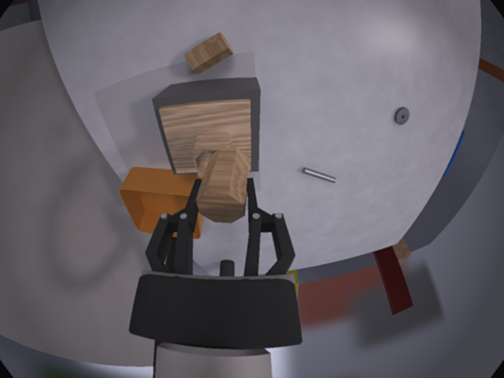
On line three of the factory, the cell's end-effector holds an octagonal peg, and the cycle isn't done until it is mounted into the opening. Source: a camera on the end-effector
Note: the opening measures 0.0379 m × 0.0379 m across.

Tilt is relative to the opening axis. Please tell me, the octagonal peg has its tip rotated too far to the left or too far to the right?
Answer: Too far to the right.
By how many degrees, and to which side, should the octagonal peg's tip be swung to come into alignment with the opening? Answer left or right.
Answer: 5 degrees, left
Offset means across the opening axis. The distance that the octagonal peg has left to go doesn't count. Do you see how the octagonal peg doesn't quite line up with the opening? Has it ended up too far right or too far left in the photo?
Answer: It's ended up too far right.
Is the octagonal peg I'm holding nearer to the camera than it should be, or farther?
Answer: It's nearer than it should be.
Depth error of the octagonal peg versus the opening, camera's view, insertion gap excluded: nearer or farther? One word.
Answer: nearer
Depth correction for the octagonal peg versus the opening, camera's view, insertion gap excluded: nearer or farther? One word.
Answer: farther
